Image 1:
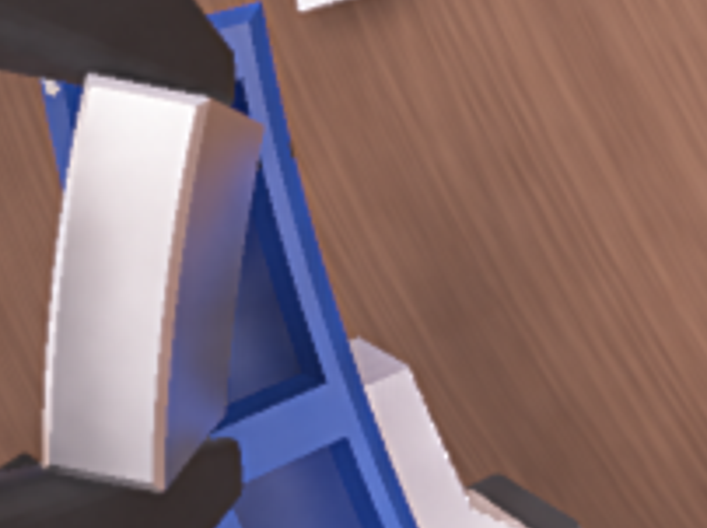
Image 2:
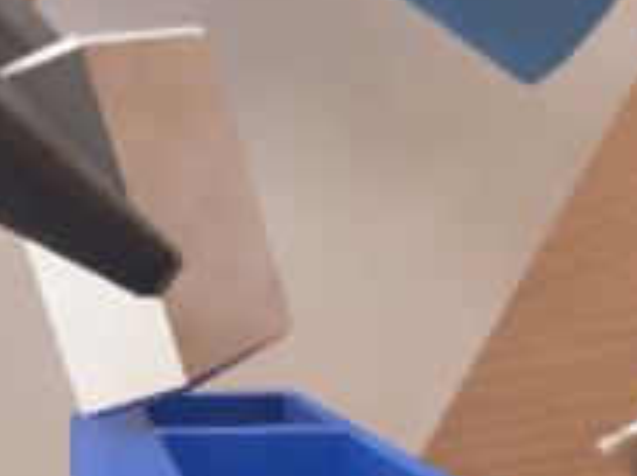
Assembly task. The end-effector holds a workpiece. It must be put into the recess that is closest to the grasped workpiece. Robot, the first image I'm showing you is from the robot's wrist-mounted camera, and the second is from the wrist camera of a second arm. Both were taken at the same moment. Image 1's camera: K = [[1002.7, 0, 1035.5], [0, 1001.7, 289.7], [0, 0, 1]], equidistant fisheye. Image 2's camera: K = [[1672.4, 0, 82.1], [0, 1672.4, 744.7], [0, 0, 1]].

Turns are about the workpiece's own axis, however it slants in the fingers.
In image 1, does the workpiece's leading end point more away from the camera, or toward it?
away
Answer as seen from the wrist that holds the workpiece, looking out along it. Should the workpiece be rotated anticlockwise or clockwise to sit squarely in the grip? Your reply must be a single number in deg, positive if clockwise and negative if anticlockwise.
-11
